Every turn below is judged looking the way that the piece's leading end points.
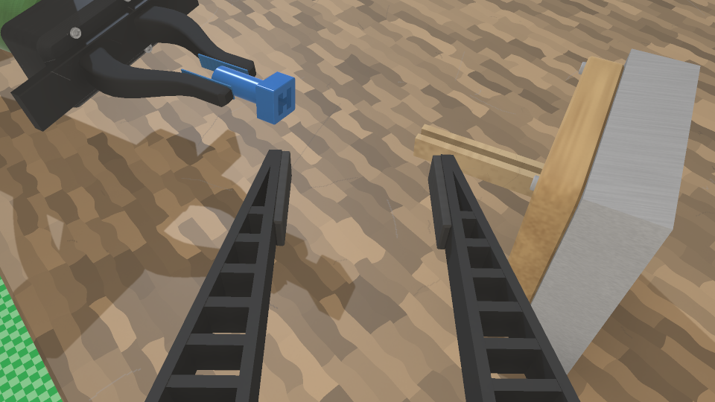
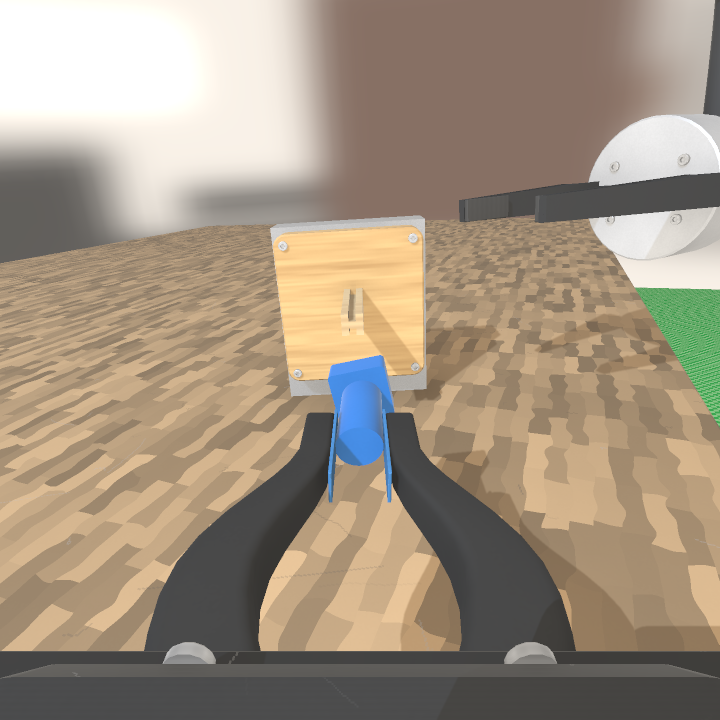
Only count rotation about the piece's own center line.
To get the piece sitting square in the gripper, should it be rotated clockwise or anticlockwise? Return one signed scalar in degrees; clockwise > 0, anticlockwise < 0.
13
